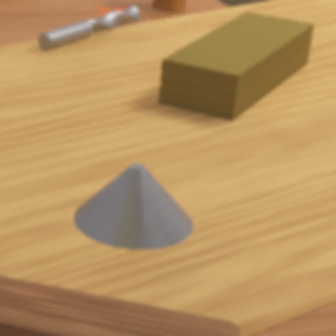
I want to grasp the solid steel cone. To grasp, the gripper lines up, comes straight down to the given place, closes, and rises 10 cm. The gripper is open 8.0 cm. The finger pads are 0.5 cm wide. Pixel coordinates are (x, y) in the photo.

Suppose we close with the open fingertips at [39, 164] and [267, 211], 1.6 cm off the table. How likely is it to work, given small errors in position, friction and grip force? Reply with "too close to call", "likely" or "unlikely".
unlikely
